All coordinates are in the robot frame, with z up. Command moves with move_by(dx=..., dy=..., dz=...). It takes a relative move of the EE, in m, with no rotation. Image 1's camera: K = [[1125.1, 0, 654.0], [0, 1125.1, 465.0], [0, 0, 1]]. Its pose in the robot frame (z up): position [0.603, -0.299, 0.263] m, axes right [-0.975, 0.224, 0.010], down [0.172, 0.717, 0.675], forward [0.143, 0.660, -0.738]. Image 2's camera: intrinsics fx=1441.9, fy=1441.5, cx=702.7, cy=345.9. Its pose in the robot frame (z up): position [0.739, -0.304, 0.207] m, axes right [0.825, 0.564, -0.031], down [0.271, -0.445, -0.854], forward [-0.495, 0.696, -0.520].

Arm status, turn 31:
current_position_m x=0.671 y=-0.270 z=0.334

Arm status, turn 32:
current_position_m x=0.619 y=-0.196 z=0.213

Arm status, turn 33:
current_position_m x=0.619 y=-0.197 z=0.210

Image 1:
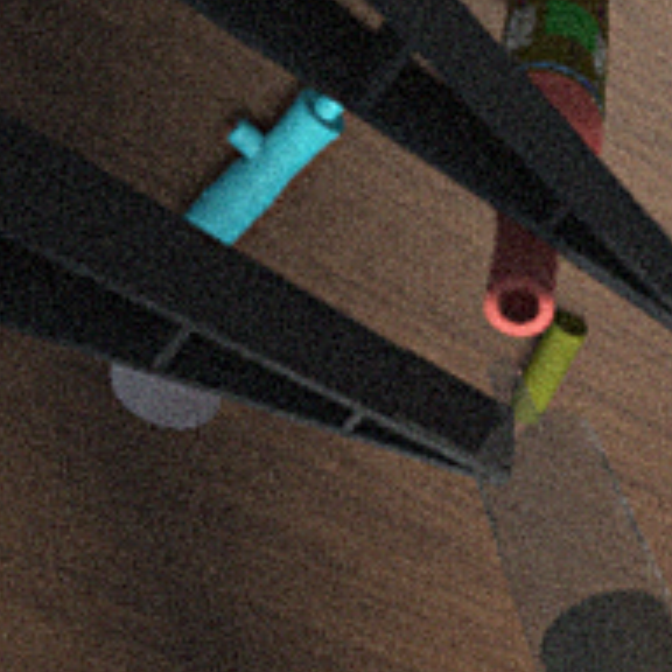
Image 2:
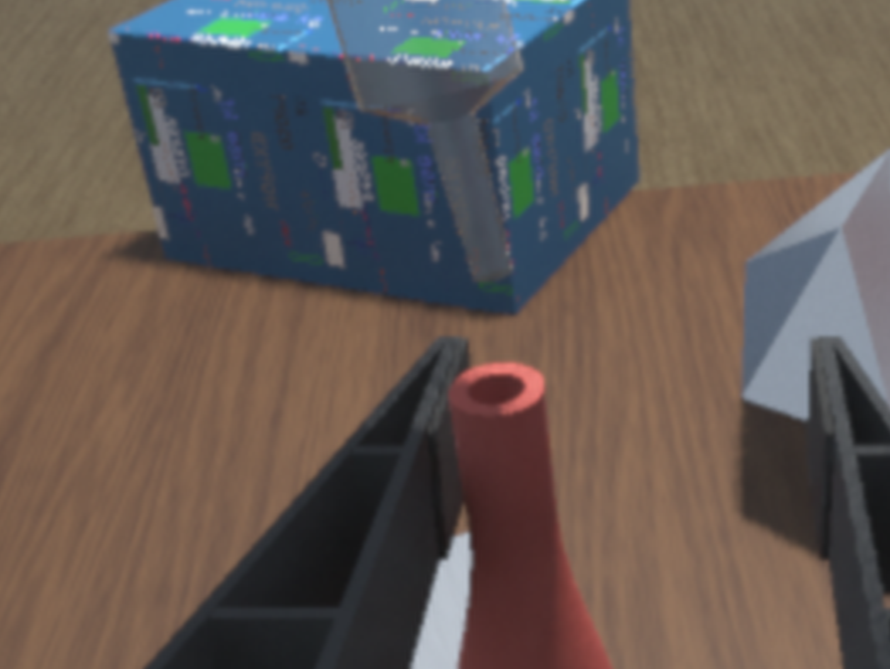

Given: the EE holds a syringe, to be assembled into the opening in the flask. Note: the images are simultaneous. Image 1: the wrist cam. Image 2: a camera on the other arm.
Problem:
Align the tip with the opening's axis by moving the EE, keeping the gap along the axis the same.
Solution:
move_by(dx=-0.001, dy=0.000, dz=0.000)

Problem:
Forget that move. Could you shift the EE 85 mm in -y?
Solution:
move_by(dx=0.000, dy=-0.085, dz=0.000)

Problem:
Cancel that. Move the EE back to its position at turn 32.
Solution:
move_by(dx=0.000, dy=0.001, dz=0.003)
